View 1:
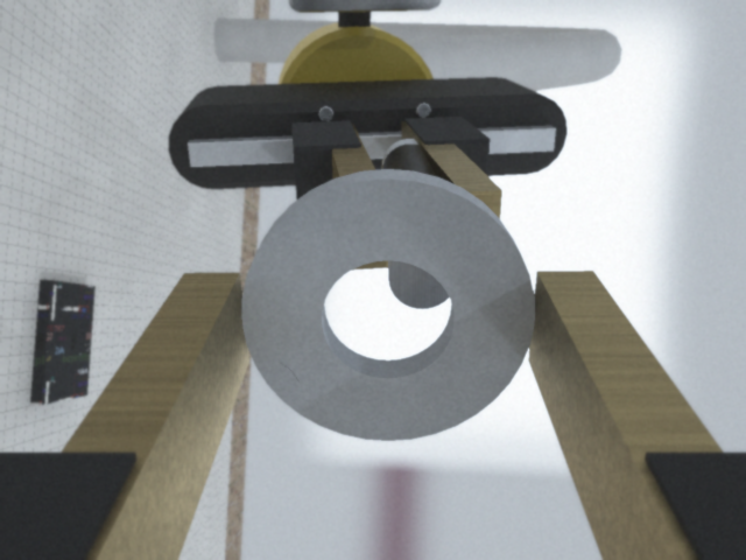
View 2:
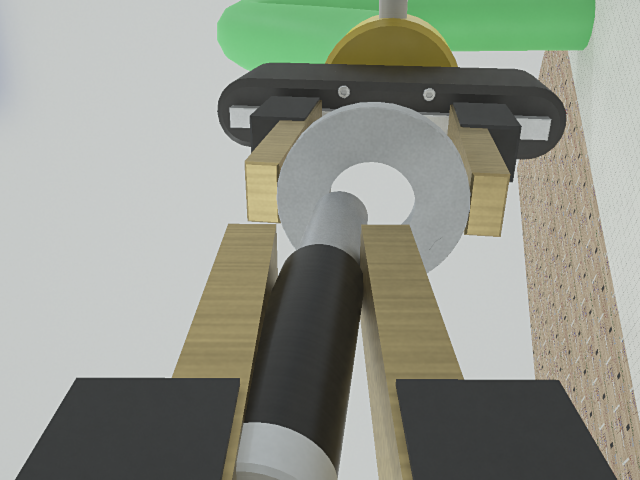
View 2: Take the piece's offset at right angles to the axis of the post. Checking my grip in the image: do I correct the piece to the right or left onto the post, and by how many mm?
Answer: Left, 7 mm
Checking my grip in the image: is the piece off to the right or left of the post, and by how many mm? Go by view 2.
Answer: Right, 7 mm
